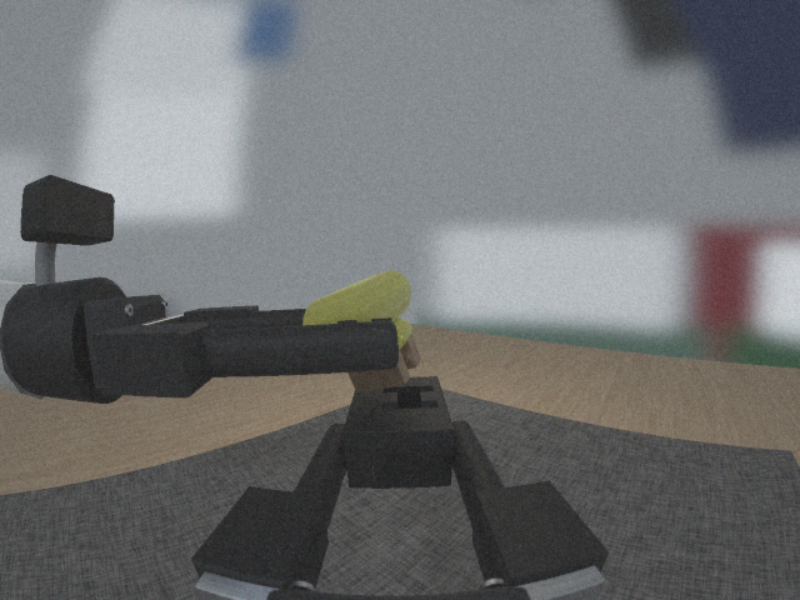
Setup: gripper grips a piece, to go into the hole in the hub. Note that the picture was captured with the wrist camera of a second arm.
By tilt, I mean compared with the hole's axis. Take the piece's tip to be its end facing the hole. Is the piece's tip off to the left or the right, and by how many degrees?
The right, 19°
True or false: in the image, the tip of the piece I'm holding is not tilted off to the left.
True
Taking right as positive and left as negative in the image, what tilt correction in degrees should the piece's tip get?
-19°
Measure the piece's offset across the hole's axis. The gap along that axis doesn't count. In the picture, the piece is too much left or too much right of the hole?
Too much left
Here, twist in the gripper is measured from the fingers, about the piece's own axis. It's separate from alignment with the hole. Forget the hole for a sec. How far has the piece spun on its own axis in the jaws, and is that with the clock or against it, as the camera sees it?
32 degrees with the clock
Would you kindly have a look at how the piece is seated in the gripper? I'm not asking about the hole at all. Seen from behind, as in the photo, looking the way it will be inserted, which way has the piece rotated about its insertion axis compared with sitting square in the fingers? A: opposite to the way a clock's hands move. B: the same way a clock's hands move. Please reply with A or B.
B
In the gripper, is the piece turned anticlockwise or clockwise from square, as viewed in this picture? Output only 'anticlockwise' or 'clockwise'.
clockwise
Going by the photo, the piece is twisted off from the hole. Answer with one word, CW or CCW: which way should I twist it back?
CCW
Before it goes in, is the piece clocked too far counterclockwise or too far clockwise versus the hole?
clockwise
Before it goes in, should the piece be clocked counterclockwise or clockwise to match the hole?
counterclockwise
